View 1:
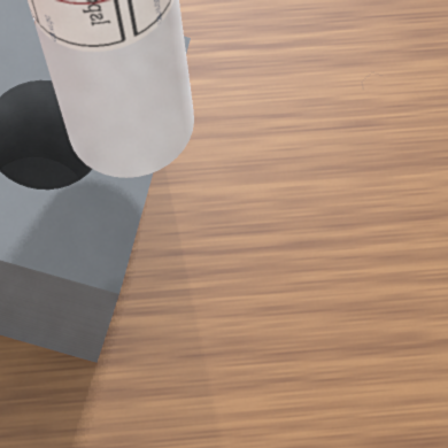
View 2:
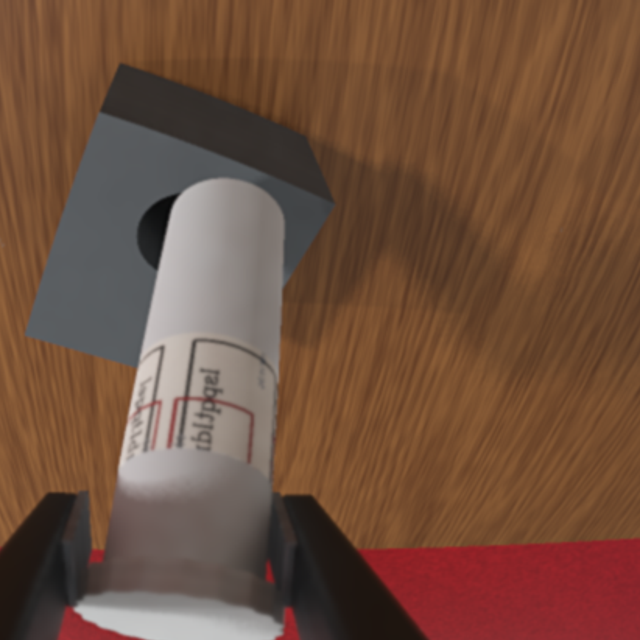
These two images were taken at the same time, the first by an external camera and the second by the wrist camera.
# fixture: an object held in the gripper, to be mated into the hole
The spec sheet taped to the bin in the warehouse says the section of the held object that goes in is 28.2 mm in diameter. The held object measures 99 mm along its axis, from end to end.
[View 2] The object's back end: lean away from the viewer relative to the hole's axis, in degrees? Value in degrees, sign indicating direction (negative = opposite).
+12

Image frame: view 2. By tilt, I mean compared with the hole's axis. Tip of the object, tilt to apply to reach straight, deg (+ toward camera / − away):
-12°

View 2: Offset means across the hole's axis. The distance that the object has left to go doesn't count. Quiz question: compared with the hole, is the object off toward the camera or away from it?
Toward it

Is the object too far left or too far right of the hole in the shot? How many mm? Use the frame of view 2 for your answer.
Right, 11.1 mm

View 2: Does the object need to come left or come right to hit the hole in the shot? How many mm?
Left, 11.1 mm

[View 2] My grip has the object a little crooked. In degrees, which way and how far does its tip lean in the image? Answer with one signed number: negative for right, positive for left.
-7°

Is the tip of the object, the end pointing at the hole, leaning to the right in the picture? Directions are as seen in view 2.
Yes
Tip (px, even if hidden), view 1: (131, 124)
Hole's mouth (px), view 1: (44, 134)
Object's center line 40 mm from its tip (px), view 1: (108, 18)
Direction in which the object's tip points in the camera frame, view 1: [0.19, 0.42, 0.89]
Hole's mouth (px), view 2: (186, 237)
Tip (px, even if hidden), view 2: (227, 221)
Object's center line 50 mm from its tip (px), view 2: (207, 381)
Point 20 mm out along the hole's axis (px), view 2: (186, 273)
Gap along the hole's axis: 21.9 mm
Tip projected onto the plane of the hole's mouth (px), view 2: (223, 185)
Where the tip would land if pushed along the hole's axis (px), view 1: (120, 166)

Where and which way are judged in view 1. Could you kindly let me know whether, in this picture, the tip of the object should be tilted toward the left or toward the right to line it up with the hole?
The tip should be tilted toward the left.

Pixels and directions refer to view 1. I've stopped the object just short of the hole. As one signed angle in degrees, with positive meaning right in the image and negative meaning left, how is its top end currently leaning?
-14°
